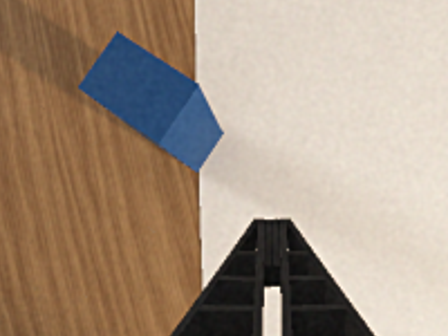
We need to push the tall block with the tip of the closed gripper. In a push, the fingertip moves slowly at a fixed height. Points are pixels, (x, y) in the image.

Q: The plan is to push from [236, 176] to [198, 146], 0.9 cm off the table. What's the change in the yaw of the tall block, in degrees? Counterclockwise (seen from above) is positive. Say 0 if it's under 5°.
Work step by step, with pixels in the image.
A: In the image, it goes mostly left.
The center of mass is at [164, 115]. Projected to the push's height, it's at [179, 132].
The push's line passes through the center of mass.
Pushing left, through the center of mass, slides it with almost no turn.
Answer: 0
